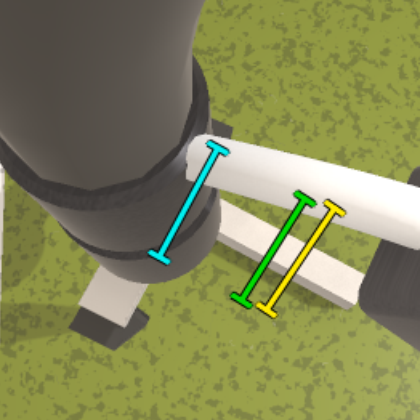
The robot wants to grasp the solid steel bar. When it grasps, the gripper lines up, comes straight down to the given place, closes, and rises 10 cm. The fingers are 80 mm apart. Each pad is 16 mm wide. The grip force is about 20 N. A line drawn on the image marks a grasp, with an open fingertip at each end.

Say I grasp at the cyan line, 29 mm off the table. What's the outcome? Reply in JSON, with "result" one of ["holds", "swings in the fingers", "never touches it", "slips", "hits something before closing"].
{"result": "never touches it"}
